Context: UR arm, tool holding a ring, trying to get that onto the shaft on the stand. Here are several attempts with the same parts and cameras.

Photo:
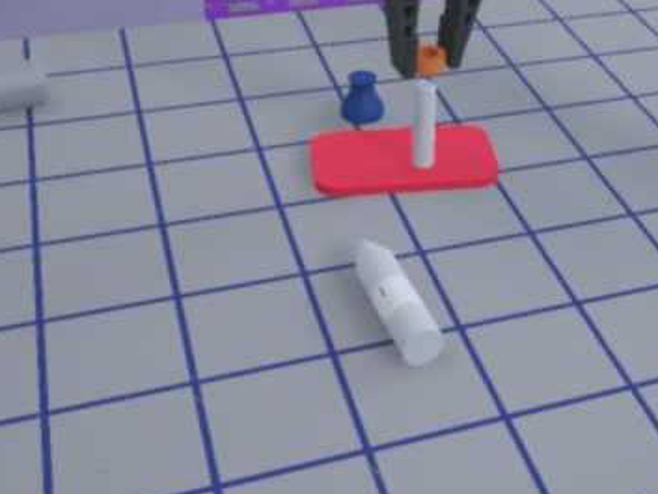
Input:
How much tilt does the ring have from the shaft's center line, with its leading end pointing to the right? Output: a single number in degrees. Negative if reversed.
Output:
0

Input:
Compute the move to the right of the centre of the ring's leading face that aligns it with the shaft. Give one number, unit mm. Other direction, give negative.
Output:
0

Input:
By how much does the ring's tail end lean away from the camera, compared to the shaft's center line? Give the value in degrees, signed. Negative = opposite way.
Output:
0

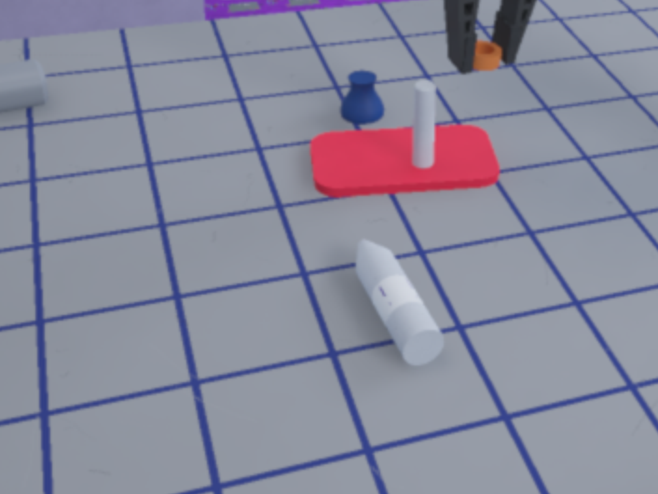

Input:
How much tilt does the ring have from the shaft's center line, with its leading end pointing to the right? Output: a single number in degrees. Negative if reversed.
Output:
-4

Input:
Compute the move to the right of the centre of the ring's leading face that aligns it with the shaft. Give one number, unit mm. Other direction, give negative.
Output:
-28

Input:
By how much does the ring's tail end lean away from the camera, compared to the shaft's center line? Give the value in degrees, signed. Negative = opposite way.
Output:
0

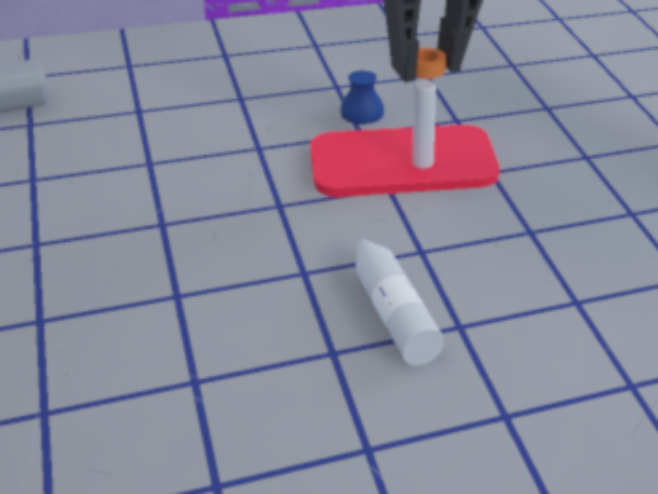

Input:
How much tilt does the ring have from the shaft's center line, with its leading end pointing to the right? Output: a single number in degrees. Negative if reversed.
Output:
0

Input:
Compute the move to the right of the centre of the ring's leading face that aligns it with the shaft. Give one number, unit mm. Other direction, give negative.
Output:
0

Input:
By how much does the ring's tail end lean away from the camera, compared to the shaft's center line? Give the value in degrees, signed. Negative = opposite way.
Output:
0

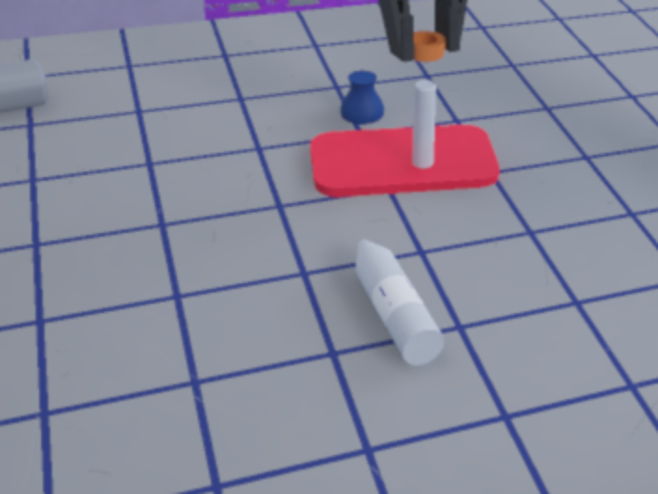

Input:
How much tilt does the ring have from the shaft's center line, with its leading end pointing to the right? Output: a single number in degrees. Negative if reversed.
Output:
0

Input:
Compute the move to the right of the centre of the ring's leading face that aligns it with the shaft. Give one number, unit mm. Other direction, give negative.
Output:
1

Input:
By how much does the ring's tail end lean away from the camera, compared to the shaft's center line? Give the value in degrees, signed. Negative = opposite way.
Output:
0

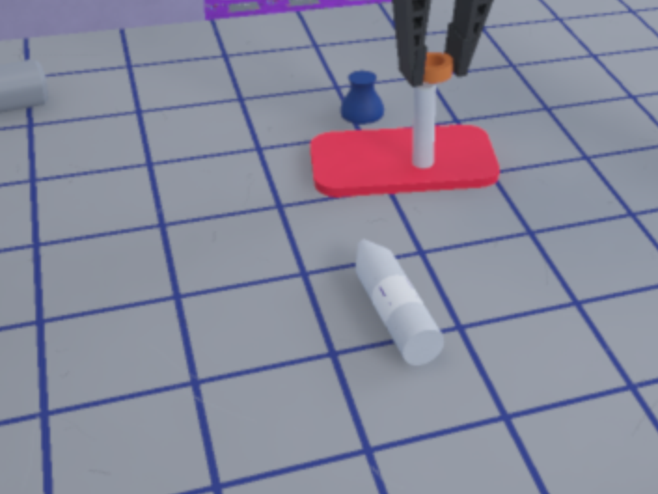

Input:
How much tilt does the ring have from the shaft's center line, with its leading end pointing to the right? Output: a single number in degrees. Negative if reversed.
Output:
3

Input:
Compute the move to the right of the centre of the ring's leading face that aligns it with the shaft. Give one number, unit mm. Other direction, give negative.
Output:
-4

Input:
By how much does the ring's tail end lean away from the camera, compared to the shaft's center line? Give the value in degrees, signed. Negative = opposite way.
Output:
-1

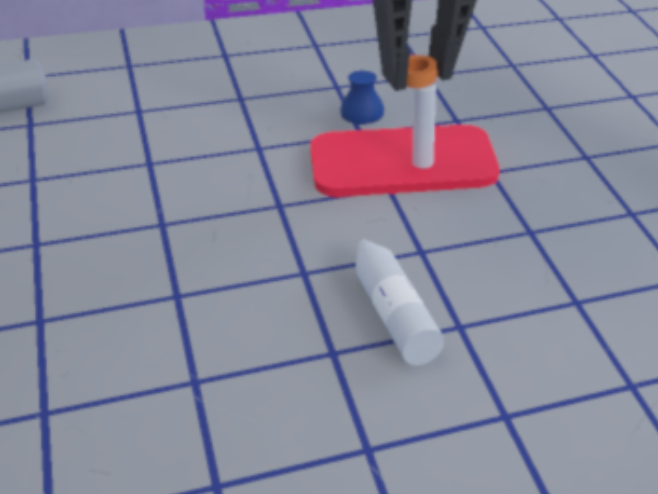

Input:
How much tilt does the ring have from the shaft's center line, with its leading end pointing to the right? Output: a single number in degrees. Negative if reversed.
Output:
3

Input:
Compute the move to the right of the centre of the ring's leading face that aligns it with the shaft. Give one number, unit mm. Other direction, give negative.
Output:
4

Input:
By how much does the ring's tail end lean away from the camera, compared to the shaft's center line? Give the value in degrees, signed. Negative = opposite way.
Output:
-4

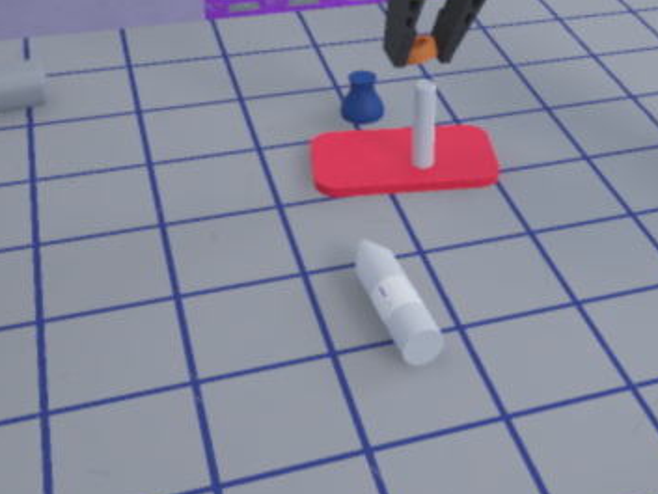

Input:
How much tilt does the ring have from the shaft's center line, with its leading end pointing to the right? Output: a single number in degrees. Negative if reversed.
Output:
15

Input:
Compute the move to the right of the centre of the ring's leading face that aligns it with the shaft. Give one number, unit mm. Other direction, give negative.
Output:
4

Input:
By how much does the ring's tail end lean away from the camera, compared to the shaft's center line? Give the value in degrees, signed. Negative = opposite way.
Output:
6

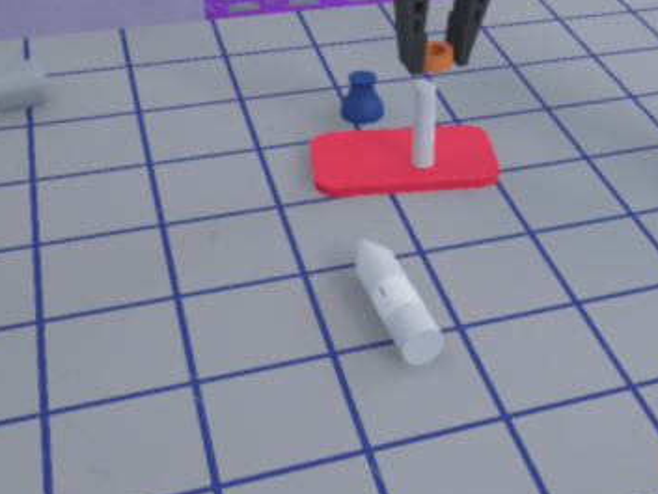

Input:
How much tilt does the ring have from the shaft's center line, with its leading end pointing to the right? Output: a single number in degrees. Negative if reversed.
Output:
4

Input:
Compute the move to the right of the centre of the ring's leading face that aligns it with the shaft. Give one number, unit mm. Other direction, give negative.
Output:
-4

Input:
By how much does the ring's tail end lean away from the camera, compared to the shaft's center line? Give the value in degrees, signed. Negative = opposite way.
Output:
-2
